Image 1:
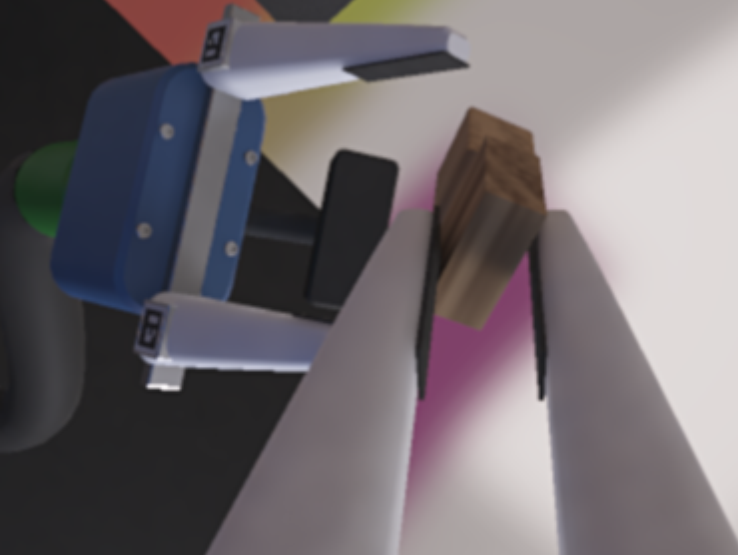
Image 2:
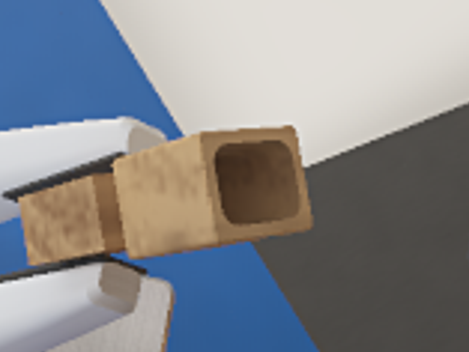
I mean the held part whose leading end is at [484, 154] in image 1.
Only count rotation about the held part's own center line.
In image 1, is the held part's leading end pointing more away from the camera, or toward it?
away
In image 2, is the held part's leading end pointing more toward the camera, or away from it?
toward
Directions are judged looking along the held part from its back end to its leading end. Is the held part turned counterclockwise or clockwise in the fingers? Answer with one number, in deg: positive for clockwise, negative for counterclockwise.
+25
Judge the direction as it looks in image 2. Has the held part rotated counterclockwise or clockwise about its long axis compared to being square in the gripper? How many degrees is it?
counterclockwise, 25 degrees
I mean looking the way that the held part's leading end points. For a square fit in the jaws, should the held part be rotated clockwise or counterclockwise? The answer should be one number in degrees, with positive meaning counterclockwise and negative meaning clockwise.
+25
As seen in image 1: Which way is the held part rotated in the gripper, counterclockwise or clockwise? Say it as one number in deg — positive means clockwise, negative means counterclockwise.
+25
